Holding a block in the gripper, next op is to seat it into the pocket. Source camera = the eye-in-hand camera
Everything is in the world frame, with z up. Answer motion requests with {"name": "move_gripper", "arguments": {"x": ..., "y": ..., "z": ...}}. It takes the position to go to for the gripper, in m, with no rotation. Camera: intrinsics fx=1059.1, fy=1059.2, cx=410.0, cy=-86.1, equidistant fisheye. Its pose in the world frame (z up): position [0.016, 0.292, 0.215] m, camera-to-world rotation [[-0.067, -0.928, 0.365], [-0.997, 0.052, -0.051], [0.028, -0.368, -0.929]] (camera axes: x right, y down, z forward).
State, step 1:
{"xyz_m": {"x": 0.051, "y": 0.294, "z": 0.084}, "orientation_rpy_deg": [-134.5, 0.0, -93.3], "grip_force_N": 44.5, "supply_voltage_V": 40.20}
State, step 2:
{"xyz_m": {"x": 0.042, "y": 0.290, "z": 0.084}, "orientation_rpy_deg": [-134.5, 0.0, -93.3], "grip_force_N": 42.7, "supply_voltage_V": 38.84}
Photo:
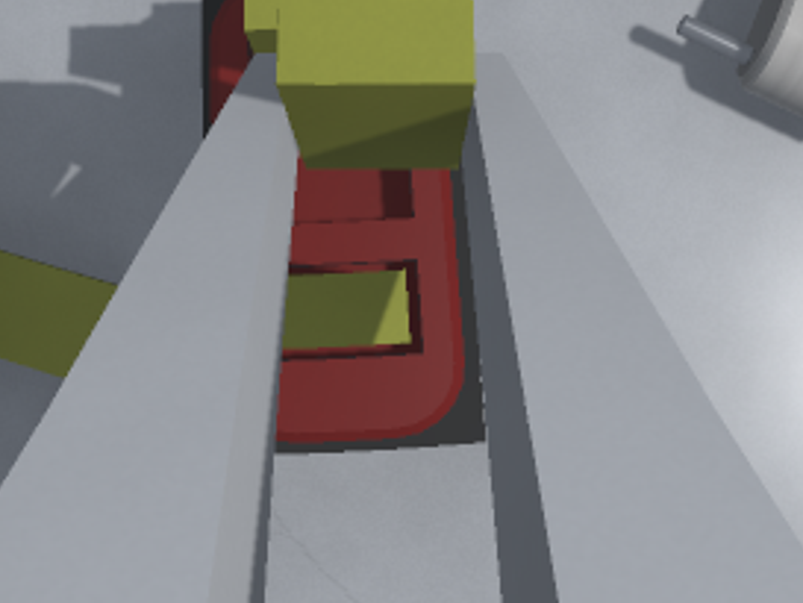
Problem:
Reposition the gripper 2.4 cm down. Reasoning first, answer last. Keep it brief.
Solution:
Now at {"x": 0.042, "y": 0.290, "z": 0.084}
Move by {"x": 0.000, "y": 0.000, "z": -0.024}
x: 0.042 + 0.000 = 0.042
y: 0.290 + 0.000 = 0.290
z: 0.084 - 0.024 = 0.060
Answer: {"name": "move_gripper", "arguments": {"x": 0.042, "y": 0.290, "z": 0.060}}
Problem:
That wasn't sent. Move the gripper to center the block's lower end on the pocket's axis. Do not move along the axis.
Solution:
{"name": "move_gripper", "arguments": {"x": 0.041, "y": 0.298, "z": 0.084}}
